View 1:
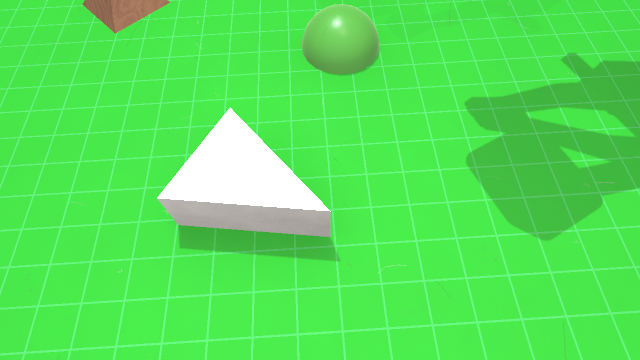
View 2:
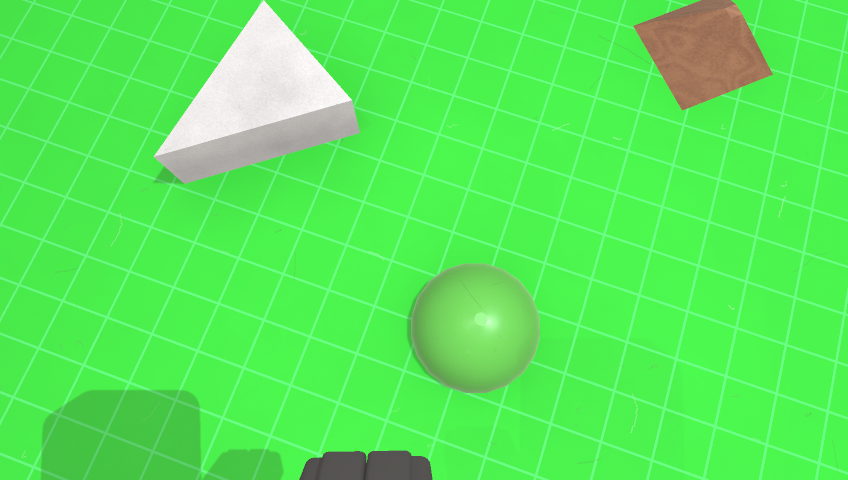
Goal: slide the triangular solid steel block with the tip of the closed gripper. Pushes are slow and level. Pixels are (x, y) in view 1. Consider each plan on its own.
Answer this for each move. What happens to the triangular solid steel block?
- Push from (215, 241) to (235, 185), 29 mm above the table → It slides along with almost no turn.
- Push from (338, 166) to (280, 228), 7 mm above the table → It slides, and turns clockwise by about 30° (seen from above).
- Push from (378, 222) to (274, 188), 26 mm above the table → It slides, and turns clockwise by about 20° (seen from above).
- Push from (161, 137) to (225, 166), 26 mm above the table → It slides along with almost no turn.
